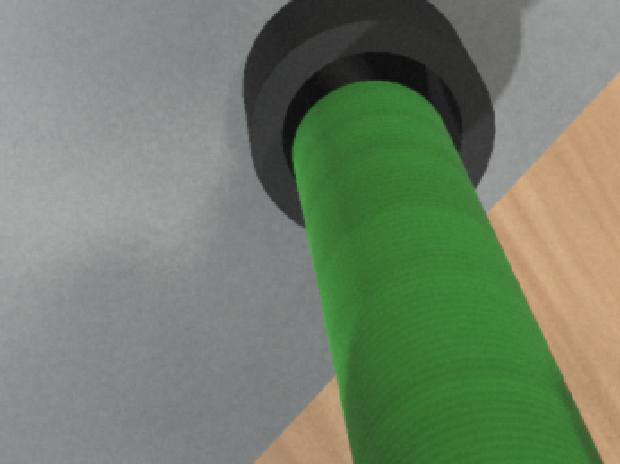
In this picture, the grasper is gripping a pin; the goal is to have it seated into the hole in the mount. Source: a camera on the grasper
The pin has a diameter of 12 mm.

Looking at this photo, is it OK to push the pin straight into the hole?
Yes. It's lined up and straight, so push it straight in.
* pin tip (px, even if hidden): x=368, y=145
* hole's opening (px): x=372, y=135
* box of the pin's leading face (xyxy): [306, 88, 430, 201]
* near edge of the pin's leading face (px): x=350, y=91
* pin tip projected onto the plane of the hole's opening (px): x=363, y=129
